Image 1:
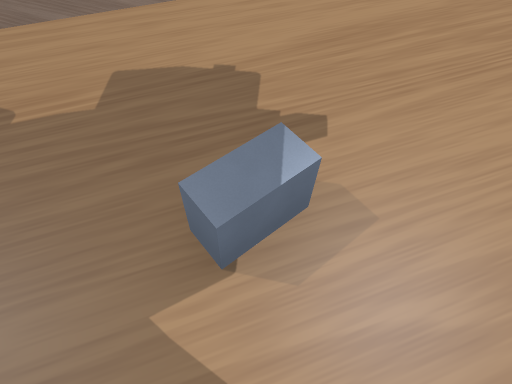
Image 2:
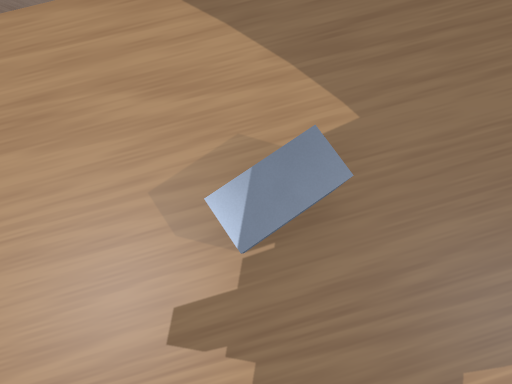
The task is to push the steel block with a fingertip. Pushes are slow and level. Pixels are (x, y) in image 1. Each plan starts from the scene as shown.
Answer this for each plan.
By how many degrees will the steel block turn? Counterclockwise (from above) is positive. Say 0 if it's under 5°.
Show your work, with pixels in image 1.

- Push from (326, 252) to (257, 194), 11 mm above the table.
Center of mass: (251, 196)
Looking along the push, its line passes 8 mm right of the center of mass.
Pushing on the right turns it counterclockwise.
Answer: 43

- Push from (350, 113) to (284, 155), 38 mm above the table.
Center of mass: (251, 196)
The line of the push goes through the center of mass.
That leaves almost no lever to turn it.
Answer: 0

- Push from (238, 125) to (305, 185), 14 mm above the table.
Center of mass: (251, 196)
Looking along the push, its line passes 30 mm left of the center of mass.
Pushing on the left turns it clockwise.
Answer: -40

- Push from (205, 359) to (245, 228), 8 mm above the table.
Center of mass: (251, 196)
The line of the push goes through the center of mass.
The fingertip meets that side 53° from head-on, so it slides along it, and the force ends up left of the center of mass.
That turns it clockwise.
Answer: -11

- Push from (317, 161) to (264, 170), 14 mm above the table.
Center of mass: (251, 196)
Looking along the push, its line passes 20 mm right of the center of mass.
Pushing on the right turns it counterclockwise.
Answer: 22

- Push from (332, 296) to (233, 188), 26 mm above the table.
Center of mass: (251, 196)
Looking along the push, its line passes 6 mm left of the center of mass.
Pushing on the left turns it clockwise.
Answer: -44
